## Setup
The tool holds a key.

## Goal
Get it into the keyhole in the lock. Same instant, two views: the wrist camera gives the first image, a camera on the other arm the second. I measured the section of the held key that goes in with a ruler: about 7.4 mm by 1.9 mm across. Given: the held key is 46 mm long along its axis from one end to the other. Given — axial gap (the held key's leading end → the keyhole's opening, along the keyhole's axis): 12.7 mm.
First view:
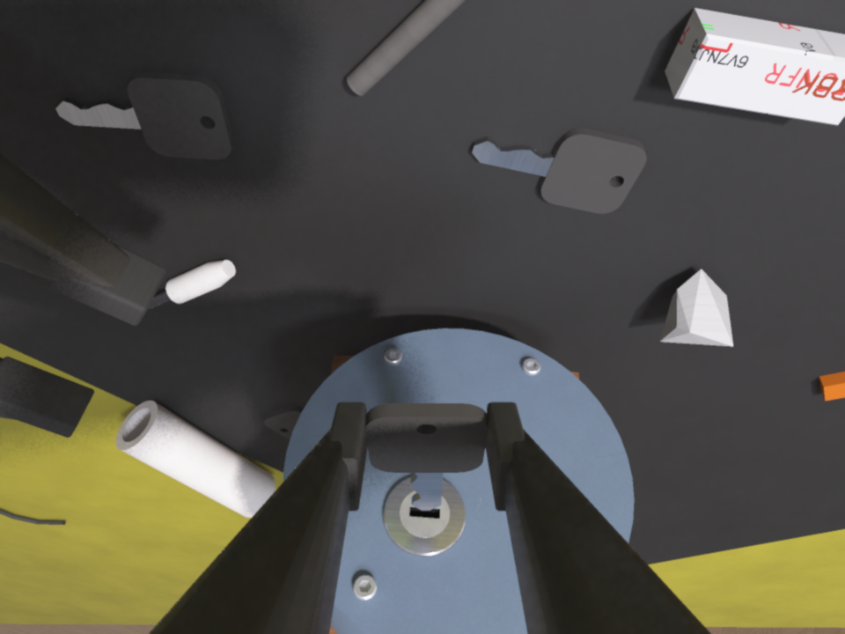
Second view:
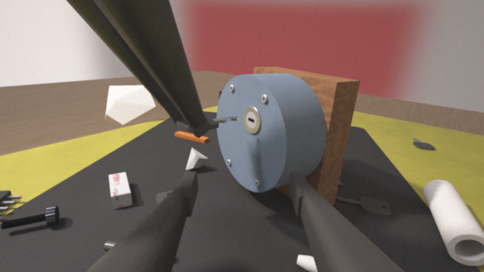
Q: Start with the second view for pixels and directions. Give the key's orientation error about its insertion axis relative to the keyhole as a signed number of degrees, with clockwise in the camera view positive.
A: -4°
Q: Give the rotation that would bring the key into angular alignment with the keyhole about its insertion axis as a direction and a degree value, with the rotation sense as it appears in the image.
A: clockwise 4 deg
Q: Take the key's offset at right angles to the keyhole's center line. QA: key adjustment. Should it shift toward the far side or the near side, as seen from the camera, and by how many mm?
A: Far side, 1.1 mm
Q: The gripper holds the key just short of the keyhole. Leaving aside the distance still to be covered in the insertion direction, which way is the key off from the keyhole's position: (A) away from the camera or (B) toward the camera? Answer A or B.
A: B
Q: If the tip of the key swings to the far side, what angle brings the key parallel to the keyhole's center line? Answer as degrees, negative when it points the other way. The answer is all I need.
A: -1
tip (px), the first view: (425, 506)
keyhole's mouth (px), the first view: (424, 512)
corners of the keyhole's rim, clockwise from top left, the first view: (409, 506), (440, 509), (439, 518), (409, 516)
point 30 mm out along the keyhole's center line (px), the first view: (428, 462)
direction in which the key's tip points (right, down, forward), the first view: [0.00, 0.64, 0.77]
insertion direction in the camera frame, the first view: [-0.03, 0.63, 0.77]
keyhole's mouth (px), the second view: (251, 120)
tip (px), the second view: (238, 117)
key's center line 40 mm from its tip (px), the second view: (189, 125)
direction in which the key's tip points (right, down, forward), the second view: [0.81, -0.17, 0.57]
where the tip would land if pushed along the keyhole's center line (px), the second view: (251, 116)
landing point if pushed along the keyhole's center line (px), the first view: (424, 525)
